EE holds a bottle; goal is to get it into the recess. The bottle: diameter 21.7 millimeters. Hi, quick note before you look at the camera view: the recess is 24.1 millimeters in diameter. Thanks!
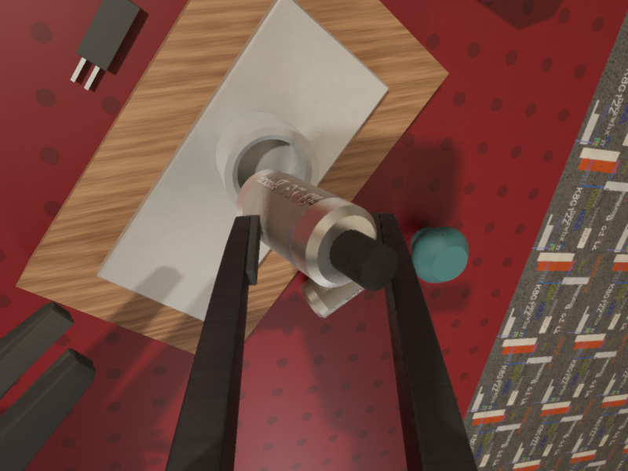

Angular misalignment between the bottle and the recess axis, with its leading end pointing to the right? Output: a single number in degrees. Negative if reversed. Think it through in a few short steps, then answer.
Leading end at (265, 201)
50 mm back along its center line: (364, 260)
If it were straight, that would be at (311, 280)
The difference has a component of 56.5 px to the right
At about 4.18 px/mm, that's 56.5 / 4.18 = 13.5 mm
Its tail end leans asin(13.5 / 50) = 16° that way, so its leading end points to the left
Final answer: -16
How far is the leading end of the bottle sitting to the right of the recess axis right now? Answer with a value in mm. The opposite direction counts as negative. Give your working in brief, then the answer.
Leading end at (265, 201), recess at (273, 175)
Gap along the axis ≈ 13.4 mm
Pushed straight in, it lands at (257, 187)
Its miss has a component of 16.5 px to the left
Scale that way ≈ 2.89 px/mm
Offset = 16.5 / 2.89 = 5.7 mm
Final answer: -5.7
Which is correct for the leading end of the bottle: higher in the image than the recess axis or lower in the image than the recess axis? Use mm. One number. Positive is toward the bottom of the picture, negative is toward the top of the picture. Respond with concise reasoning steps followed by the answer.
Leading end at (265, 201), recess at (273, 175)
Gap along the axis ≈ 13.4 mm
Pushed straight in, it lands at (257, 187)
Its miss has a component of 10.4 px toward the bottom of the picture
Scale that way ≈ 2.79 px/mm
Offset = 10.4 / 2.79 = 3.7 mm
Final answer: +3.7
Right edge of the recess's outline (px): (307, 172)
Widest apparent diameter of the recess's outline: 70 px
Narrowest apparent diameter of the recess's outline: 66 px
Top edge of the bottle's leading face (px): (263, 174)
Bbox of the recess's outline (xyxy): [238, 140, 307, 208]
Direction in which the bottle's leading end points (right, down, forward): [-0.54, -0.34, 0.77]
